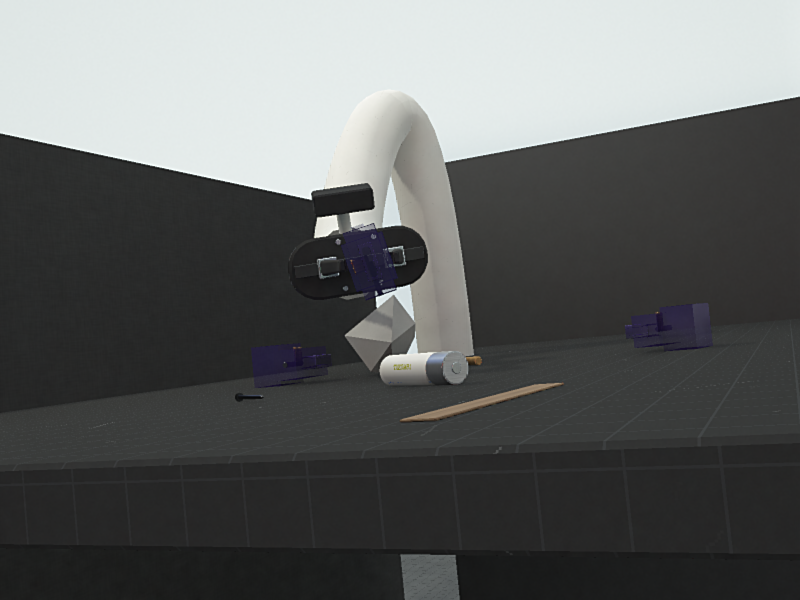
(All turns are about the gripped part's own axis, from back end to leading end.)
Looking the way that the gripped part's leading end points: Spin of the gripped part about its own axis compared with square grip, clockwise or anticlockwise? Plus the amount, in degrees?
clockwise, 10 degrees
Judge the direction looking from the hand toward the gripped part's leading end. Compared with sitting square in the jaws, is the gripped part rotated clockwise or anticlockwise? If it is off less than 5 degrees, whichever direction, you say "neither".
clockwise
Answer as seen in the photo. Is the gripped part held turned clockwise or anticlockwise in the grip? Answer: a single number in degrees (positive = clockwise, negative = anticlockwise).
-10
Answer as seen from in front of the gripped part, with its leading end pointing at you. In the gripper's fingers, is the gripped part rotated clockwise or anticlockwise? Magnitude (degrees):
anticlockwise, 10 degrees
